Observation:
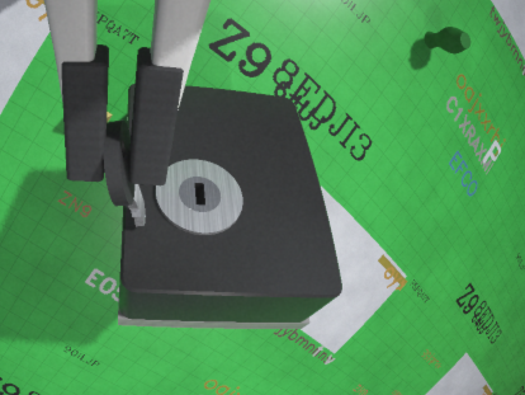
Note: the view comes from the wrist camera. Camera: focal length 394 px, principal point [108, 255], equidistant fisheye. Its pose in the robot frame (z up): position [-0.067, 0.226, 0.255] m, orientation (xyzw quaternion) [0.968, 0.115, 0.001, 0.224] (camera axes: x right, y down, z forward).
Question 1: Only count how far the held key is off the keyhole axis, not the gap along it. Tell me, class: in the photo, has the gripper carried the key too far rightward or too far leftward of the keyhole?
It has carried it too far leftward.

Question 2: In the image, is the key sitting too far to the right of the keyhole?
No

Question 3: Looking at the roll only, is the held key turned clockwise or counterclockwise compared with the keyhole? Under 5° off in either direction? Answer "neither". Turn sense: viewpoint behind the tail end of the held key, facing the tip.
neither

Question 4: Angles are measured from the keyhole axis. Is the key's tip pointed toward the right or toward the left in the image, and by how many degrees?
Toward the right, 10°

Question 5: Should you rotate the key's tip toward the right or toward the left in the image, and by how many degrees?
Toward the left, 10°

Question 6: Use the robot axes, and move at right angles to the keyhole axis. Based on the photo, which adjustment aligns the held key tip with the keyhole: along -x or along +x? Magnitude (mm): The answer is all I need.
17.3 mm +x

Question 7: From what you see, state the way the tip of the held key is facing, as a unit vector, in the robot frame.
[0.33, -0.62, -0.71]

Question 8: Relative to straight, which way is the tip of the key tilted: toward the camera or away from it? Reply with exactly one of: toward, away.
away

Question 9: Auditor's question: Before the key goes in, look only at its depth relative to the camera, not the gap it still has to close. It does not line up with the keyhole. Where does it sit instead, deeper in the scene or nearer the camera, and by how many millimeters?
Nearer the camera, 14.6 mm

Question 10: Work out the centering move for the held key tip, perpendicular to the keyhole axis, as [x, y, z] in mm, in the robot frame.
[17.3, 10.3, -8.5]

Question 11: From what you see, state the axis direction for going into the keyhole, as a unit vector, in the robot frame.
[0.16, -0.77, -0.62]

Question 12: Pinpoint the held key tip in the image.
[141, 218]

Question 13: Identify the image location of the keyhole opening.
[200, 193]

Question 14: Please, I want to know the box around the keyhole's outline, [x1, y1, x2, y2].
[194, 182, 205, 205]

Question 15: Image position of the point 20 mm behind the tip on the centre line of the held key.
[130, 188]

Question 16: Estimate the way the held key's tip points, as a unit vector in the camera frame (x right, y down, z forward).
[0.22, 0.31, 0.92]

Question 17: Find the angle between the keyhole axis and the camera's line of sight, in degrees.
37

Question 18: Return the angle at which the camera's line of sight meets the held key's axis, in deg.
25

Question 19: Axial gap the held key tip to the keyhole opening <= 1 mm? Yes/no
yes

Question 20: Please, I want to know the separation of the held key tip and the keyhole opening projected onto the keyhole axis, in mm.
0.6

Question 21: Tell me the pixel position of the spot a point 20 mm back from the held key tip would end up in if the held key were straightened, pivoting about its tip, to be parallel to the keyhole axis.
[146, 178]

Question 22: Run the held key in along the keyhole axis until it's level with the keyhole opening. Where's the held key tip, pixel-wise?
[141, 219]

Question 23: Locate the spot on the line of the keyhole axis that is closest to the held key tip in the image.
[200, 192]

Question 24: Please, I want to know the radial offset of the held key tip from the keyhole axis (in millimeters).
21.8
